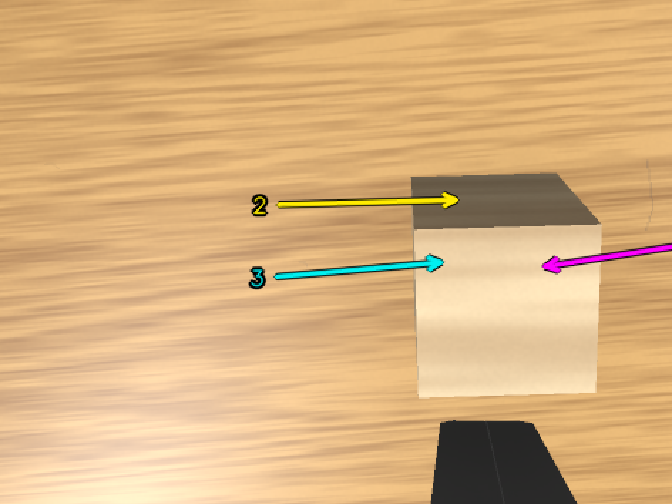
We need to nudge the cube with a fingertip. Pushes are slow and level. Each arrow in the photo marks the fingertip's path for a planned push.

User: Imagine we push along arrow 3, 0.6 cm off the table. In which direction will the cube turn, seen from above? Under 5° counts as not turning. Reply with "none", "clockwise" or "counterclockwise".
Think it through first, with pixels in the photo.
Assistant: The push goes from (276, 276) to (440, 262).
In the photo, it goes mostly right.
The center of mass is at (494, 274). Projected to the push's height, it's at (488, 258).
The push's line passes through the center of mass.
Pushing right, through the center of mass, slides it with almost no turn.
Answer: none
